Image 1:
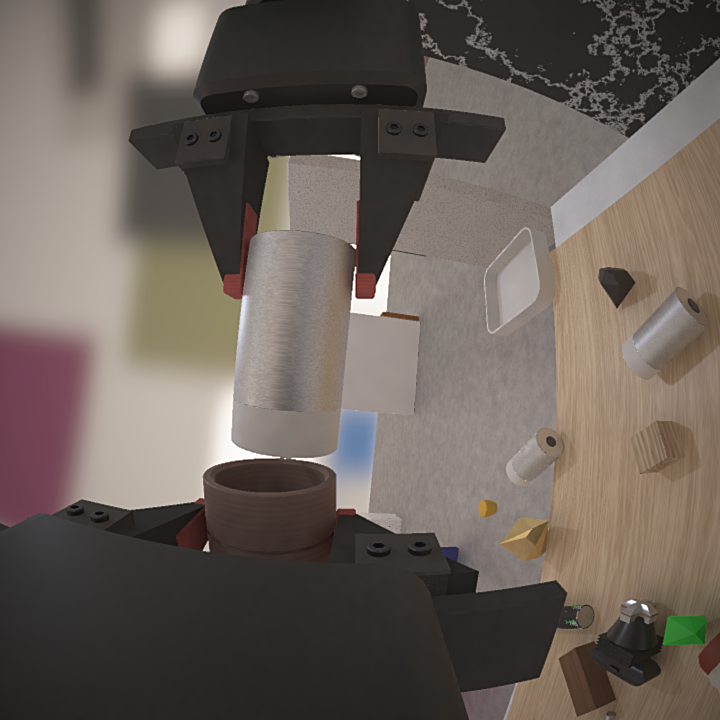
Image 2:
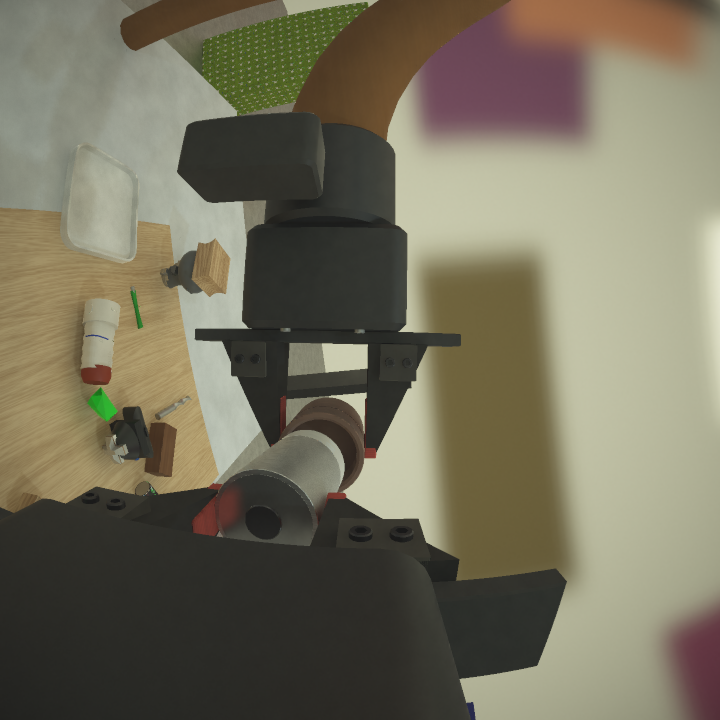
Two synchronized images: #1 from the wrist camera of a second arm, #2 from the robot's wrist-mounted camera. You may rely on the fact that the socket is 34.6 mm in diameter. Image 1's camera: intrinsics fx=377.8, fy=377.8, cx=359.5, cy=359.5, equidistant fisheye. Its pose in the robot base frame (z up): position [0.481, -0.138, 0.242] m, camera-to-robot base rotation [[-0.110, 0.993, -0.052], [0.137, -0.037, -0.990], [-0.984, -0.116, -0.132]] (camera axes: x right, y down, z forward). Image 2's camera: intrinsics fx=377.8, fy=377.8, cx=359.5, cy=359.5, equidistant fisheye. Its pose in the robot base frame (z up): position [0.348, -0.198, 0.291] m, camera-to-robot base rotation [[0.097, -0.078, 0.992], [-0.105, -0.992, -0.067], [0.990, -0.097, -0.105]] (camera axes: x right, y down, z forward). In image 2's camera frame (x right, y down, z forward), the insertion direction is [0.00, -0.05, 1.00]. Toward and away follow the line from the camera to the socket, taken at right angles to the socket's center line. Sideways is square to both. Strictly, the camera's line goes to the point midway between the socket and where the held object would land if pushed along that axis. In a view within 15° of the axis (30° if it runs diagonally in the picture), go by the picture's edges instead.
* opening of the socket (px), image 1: (269, 473)
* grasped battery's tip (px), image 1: (284, 443)
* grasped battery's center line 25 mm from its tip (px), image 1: (290, 362)
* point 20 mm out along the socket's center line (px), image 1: (268, 409)
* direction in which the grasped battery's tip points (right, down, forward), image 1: [-0.10, 0.99, 0.02]
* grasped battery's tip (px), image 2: (308, 465)
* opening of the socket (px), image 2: (319, 455)
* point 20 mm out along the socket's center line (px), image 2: (314, 469)
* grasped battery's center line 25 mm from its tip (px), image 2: (293, 483)
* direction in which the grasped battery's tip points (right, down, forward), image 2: [0.08, -0.01, 1.00]
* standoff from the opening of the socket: 9 mm
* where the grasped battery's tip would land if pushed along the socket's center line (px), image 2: (310, 459)
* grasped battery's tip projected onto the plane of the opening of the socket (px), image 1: (284, 472)

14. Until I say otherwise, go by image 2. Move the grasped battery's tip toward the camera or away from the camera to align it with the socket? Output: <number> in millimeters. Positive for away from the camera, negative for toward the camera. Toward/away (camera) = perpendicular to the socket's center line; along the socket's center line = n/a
-3

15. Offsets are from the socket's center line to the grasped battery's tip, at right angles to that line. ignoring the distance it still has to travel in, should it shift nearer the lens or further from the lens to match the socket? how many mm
nearer the lens, 3 mm

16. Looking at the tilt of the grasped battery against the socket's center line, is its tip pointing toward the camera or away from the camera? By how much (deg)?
0.3 deg away

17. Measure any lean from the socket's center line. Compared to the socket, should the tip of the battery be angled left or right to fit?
Left.

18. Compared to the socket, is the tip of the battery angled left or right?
Right.
